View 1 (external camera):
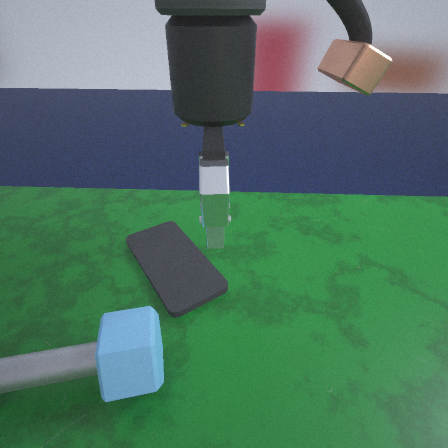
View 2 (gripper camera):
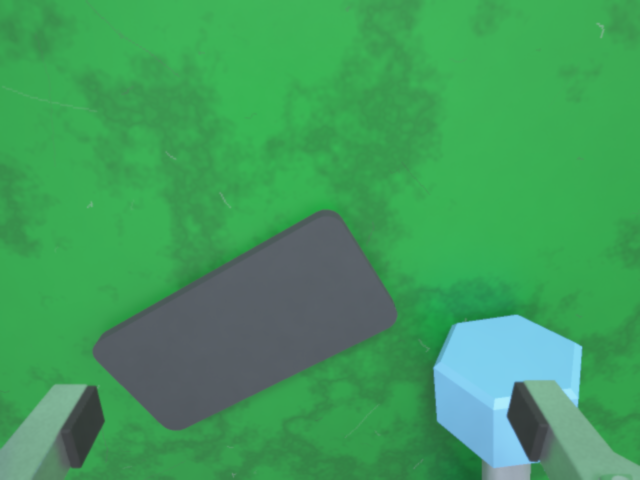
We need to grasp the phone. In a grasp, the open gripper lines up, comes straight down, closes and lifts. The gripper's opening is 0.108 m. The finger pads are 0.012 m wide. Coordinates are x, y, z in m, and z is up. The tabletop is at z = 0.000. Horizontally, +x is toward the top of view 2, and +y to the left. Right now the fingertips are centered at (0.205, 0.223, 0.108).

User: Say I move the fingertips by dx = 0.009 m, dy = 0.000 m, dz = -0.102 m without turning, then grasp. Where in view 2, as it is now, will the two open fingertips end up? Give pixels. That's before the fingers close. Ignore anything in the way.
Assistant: (189, 222) and (426, 222)

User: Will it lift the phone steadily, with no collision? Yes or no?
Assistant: No

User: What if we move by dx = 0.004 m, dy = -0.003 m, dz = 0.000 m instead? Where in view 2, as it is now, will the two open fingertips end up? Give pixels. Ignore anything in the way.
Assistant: (111, 391) and (524, 387)

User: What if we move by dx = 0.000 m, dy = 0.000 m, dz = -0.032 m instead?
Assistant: (141, 329) and (470, 327)

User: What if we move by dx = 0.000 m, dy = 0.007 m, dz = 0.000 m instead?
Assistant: (76, 403) and (484, 398)

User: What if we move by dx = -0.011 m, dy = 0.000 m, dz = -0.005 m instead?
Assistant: (116, 420) and (496, 416)
